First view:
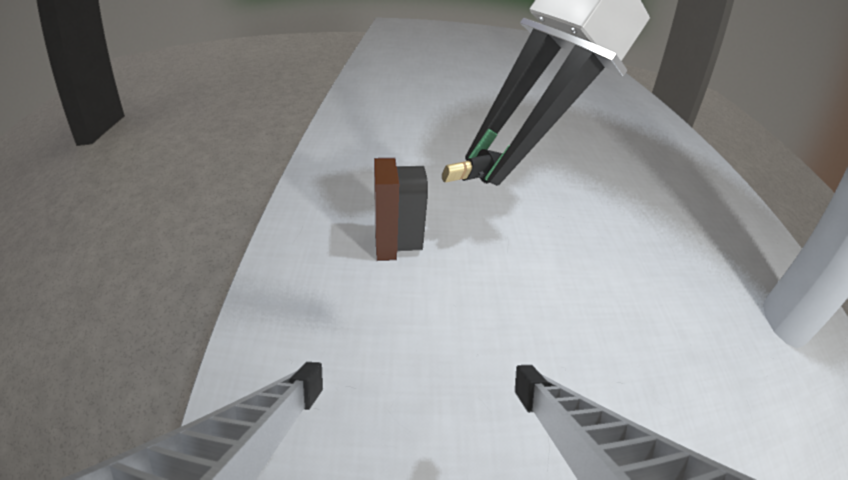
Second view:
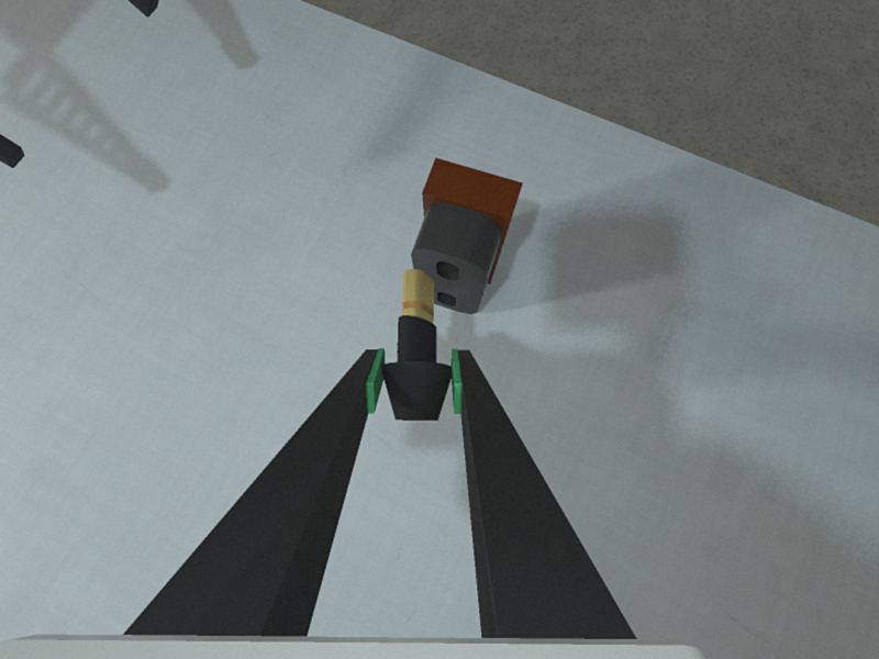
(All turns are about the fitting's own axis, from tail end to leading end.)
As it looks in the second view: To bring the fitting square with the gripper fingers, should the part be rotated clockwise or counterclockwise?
Clockwise
